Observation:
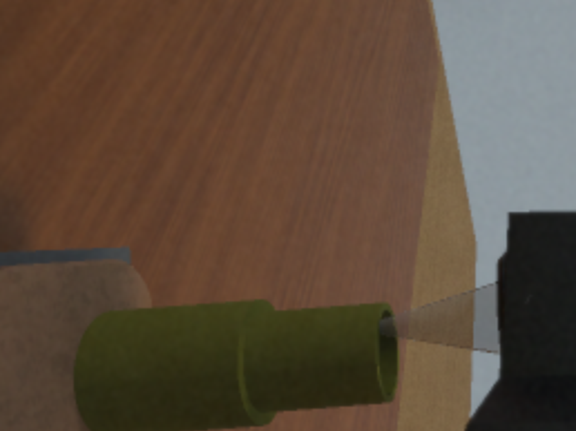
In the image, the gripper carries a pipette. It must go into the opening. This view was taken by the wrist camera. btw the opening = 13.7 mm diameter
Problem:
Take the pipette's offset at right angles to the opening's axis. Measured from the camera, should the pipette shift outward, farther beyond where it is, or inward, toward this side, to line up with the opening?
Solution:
Outward
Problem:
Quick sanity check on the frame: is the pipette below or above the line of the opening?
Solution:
Above
